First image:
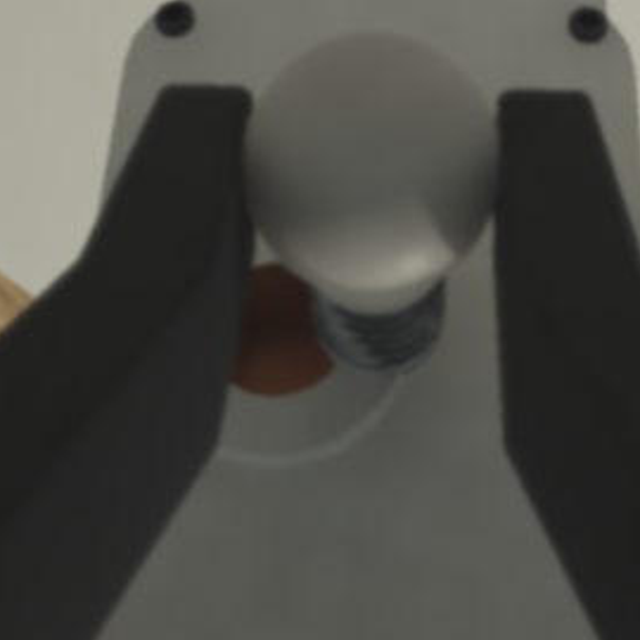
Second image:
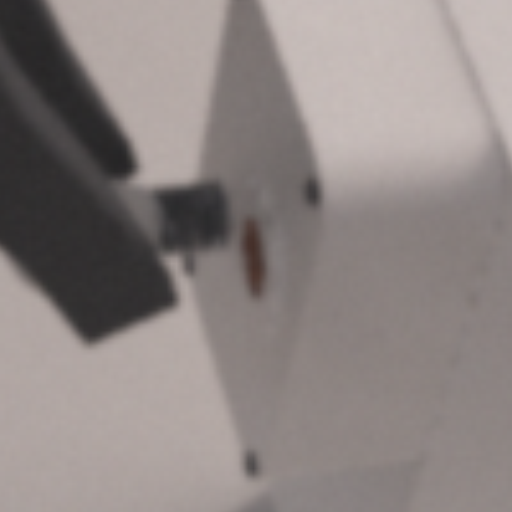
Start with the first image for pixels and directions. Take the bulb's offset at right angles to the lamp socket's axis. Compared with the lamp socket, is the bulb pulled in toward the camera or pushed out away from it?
Pulled in
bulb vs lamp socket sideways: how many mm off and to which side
11 mm, right
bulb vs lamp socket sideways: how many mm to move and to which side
11 mm, left
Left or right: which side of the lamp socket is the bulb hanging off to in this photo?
right
